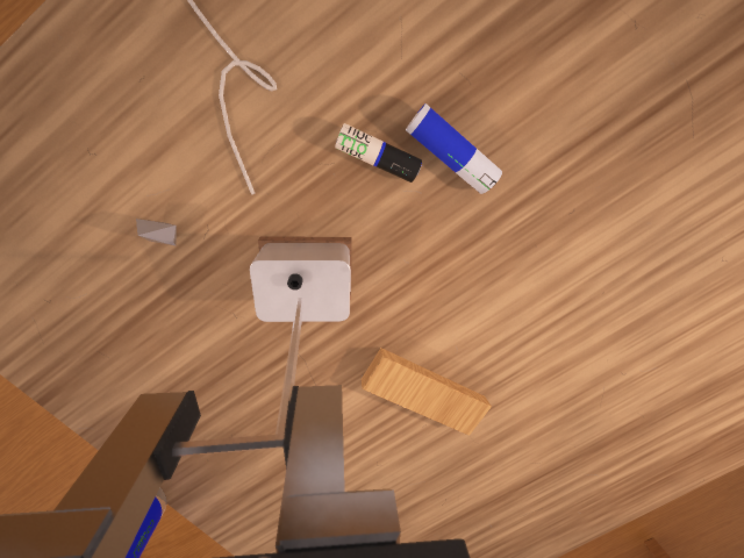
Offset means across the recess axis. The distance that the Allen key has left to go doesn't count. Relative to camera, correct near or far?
Near
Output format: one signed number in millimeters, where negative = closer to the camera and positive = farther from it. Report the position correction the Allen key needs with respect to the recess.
-2
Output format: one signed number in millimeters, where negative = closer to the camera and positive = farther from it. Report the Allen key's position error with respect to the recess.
2
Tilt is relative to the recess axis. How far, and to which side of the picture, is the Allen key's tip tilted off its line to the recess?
3° to the left
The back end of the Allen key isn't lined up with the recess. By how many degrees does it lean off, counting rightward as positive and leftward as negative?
+3°
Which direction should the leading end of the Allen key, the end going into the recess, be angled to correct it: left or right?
right
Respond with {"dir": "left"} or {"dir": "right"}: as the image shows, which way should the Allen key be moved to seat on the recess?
{"dir": "left"}
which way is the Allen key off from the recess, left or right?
right
